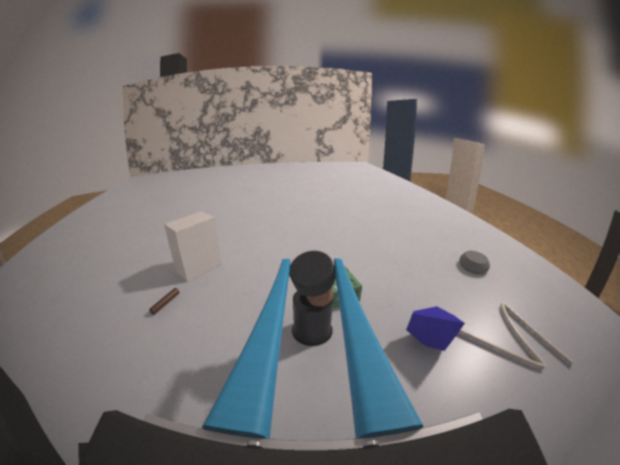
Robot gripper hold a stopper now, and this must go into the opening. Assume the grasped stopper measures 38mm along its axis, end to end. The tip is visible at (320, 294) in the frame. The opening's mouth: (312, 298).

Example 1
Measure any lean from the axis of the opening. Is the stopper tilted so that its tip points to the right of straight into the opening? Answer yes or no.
yes
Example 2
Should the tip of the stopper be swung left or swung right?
It should be swung left.
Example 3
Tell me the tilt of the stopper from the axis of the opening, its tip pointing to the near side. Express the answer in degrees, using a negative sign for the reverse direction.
-22.4
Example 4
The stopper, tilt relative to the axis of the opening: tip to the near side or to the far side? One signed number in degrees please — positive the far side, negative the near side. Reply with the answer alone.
22.4
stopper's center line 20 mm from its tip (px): (315, 281)
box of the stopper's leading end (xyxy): [307, 283, 333, 306]
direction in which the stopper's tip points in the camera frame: [0.19, 0.68, 0.71]
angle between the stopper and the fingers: 67.5°
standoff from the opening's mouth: 7.1 mm
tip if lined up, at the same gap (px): (313, 291)
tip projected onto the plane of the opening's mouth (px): (319, 301)
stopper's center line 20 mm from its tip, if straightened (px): (321, 273)
